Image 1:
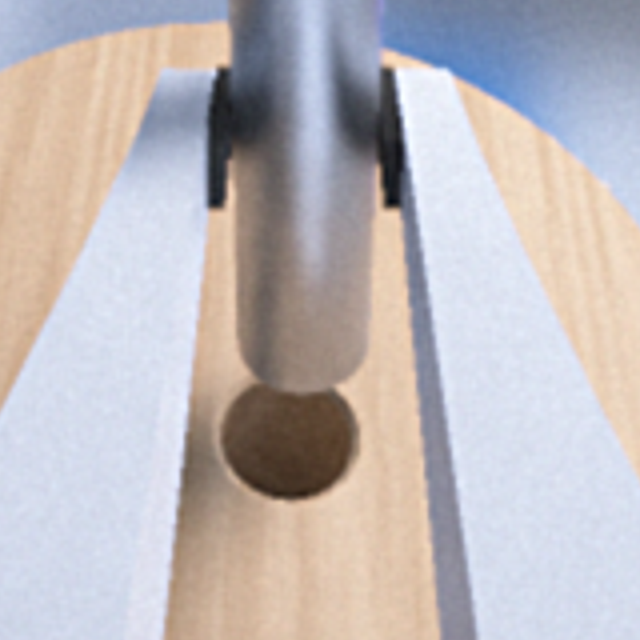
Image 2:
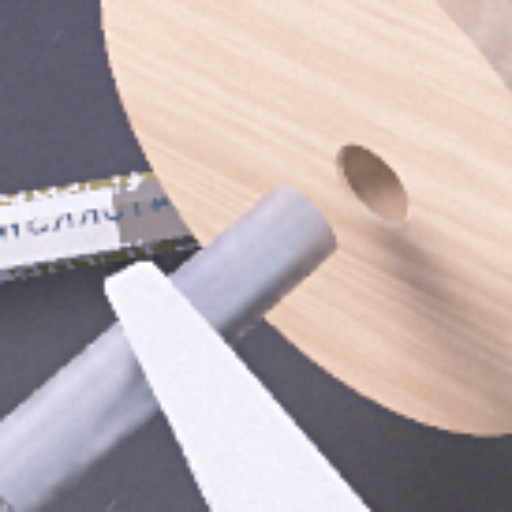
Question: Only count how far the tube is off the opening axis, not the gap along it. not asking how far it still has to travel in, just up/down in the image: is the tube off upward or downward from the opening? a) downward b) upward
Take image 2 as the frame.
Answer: b
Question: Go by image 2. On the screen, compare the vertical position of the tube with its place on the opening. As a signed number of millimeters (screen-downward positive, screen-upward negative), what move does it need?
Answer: +3 mm
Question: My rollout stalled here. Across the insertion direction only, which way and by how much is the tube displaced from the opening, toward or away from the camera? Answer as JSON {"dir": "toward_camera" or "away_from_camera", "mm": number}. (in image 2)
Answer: {"dir": "away_from_camera", "mm": 2}
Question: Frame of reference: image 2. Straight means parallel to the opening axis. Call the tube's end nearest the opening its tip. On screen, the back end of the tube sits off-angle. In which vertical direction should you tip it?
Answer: Up
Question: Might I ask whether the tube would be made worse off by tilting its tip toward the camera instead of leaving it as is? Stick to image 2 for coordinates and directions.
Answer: Yes
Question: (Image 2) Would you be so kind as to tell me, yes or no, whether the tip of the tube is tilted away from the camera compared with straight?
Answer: No
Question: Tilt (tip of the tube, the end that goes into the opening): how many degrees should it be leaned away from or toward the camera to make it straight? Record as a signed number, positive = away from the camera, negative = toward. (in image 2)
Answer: 8°
